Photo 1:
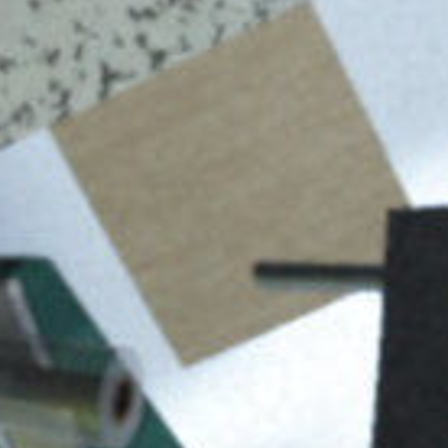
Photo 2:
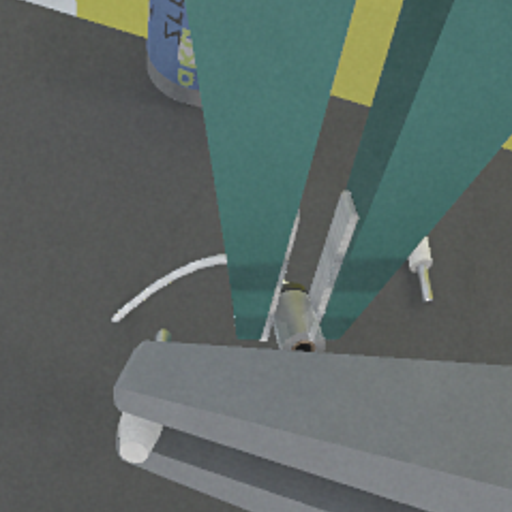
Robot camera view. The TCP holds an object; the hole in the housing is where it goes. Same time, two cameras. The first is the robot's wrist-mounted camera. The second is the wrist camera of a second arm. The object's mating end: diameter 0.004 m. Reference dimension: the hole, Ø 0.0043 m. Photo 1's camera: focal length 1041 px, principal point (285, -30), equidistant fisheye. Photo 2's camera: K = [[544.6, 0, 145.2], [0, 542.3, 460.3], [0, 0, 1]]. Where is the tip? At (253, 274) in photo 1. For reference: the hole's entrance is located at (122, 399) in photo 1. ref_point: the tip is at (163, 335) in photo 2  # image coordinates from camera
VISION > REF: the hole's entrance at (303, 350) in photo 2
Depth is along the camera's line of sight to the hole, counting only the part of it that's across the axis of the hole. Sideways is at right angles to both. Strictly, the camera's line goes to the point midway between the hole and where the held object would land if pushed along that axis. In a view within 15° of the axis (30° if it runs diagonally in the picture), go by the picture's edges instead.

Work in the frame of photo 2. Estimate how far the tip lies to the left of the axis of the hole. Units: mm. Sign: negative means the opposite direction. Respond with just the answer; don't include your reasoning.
+32.3
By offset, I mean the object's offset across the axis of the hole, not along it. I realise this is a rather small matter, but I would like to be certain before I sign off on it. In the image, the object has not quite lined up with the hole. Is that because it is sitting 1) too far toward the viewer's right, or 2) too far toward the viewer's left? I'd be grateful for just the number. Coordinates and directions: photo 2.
2
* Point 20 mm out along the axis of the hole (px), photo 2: (319, 403)
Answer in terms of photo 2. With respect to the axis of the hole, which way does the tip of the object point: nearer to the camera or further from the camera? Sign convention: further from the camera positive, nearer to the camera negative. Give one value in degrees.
+5
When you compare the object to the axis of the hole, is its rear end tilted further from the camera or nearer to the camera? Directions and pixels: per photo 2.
Nearer
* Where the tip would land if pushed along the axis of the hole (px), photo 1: (235, 273)
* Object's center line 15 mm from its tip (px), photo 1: (366, 278)
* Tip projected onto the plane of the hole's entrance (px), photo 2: (163, 329)
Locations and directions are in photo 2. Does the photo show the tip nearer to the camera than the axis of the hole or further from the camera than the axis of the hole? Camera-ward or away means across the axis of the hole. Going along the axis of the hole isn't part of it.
Nearer
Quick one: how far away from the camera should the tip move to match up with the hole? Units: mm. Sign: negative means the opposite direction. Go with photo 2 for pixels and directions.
+14.4
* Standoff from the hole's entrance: 2.4 mm
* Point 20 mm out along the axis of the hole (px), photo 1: (309, 426)
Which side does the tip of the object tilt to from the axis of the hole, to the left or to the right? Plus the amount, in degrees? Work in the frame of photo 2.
Right, 8°
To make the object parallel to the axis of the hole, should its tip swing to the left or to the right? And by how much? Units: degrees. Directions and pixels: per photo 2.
Left, 8°
